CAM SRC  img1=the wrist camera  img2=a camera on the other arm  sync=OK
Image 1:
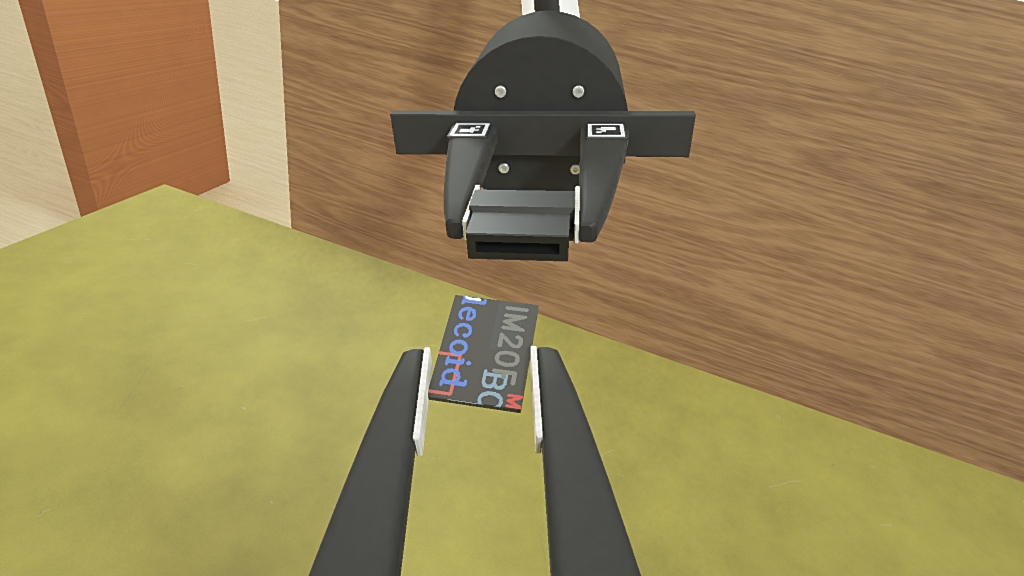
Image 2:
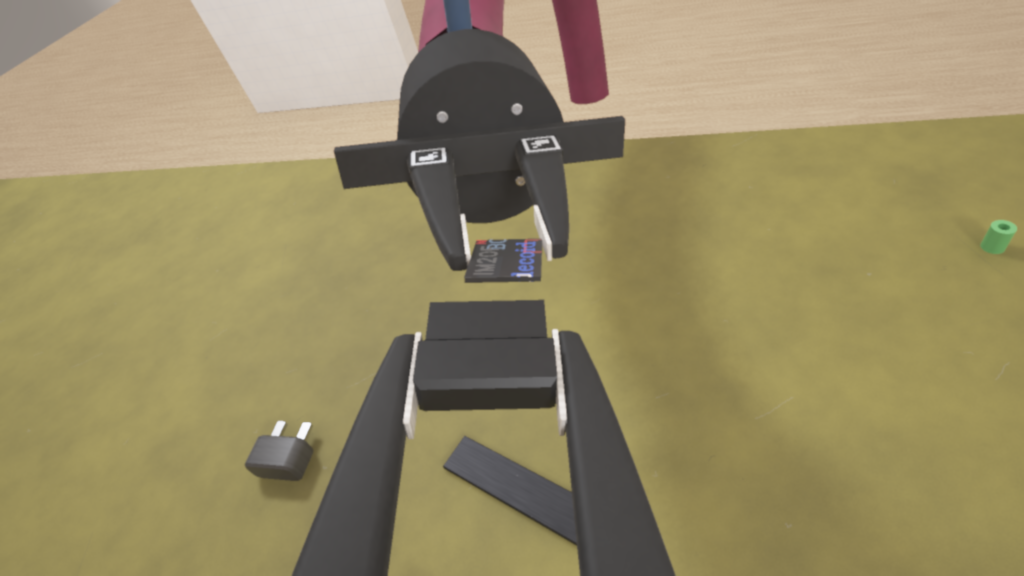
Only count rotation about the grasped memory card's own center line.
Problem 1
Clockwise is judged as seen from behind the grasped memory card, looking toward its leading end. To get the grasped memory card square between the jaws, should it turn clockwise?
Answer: yes
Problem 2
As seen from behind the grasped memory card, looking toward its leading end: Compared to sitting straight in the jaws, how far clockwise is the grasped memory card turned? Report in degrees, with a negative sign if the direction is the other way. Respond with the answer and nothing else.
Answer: -1.8
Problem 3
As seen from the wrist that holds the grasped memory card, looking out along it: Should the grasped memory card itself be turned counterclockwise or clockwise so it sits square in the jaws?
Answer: clockwise
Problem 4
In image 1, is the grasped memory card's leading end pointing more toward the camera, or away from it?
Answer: away
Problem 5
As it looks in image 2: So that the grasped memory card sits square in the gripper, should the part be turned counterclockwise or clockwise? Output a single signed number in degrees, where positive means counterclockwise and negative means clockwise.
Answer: 1.8
